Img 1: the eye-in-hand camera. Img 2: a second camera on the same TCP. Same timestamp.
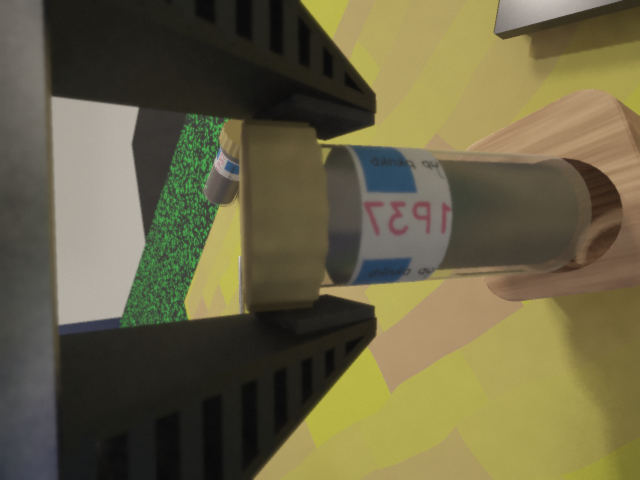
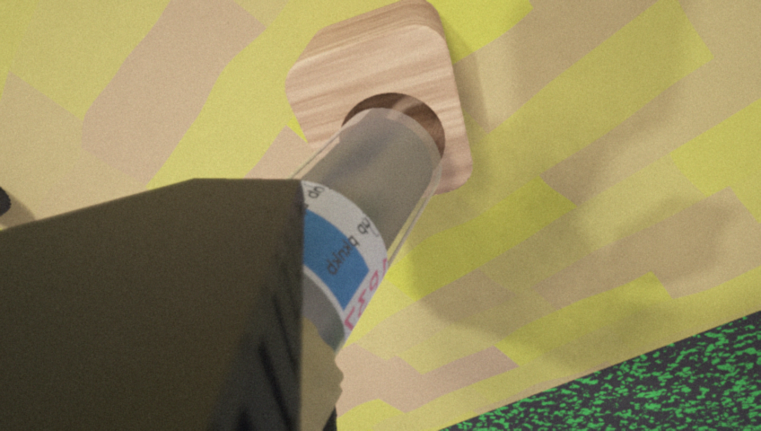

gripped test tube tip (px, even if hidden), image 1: (536, 214)
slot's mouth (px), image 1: (550, 215)
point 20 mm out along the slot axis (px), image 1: (512, 213)
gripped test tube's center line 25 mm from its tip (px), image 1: (445, 215)
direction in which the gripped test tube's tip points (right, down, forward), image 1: [0.96, -0.03, 0.28]
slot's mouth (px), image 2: (391, 144)
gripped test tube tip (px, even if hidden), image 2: (390, 158)
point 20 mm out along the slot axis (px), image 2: (388, 185)
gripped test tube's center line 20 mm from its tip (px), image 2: (354, 202)
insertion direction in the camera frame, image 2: [0.06, -0.61, 0.79]
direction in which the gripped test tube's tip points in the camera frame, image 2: [0.41, -0.58, 0.70]
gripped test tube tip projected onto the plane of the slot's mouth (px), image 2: (391, 143)
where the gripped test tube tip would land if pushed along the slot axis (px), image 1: (550, 215)
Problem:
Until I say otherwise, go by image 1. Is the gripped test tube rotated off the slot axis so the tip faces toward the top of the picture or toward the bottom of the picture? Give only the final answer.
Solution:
up
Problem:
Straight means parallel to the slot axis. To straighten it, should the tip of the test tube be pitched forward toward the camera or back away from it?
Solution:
The tip should be pitched back away from the camera.
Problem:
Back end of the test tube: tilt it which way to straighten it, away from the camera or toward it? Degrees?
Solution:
Toward the camera, 21.0°
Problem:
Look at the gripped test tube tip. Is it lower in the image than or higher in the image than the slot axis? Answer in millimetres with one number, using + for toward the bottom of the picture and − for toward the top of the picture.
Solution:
-0.2
